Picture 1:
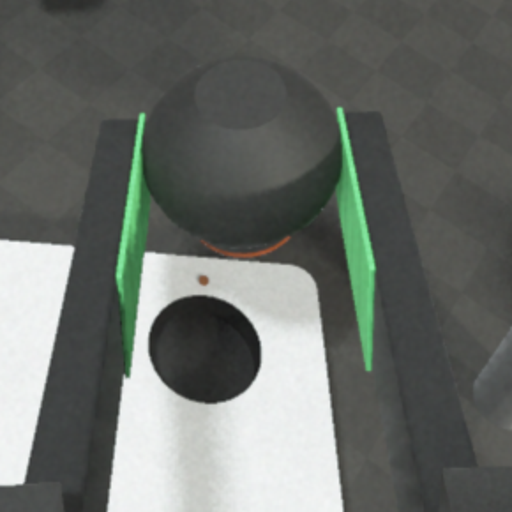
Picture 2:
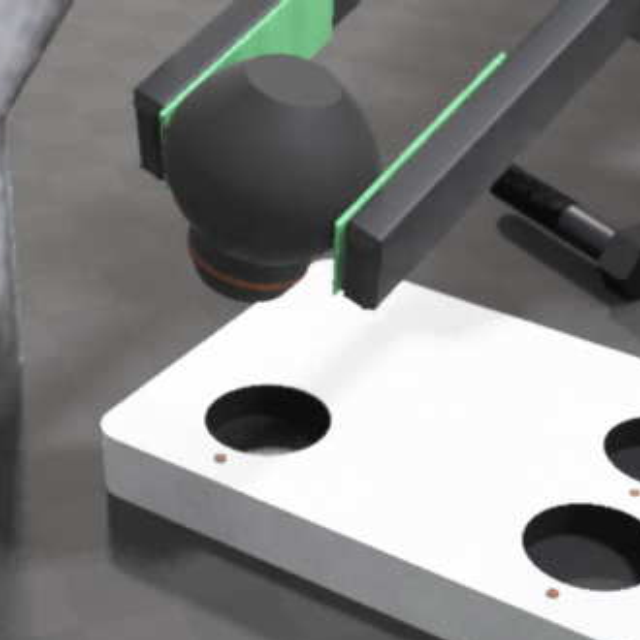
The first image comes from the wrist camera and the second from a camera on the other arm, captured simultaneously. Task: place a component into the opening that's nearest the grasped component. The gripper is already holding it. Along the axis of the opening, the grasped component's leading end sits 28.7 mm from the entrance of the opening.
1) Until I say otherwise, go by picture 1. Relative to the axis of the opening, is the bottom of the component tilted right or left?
right

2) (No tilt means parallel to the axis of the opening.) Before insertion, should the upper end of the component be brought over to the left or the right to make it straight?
right

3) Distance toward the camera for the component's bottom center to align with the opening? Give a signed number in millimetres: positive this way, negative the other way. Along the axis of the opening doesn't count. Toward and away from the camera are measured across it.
+6

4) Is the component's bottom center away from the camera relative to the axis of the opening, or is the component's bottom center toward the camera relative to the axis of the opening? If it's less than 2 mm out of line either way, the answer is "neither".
away

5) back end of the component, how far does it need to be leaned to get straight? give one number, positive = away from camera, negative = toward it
+6°

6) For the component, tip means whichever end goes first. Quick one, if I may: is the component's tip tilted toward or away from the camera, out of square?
Away
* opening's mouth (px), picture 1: [205, 347]
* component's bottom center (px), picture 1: [244, 221]
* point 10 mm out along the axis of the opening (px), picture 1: [217, 317]
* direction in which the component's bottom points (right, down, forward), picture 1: [0.01, 0.72, 0.69]
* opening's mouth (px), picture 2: [268, 418]
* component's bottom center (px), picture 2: [243, 272]
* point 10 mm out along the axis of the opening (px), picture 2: [268, 364]
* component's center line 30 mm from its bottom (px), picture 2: [291, 89]
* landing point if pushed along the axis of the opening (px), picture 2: [243, 436]
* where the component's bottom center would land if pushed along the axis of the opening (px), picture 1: [207, 315]
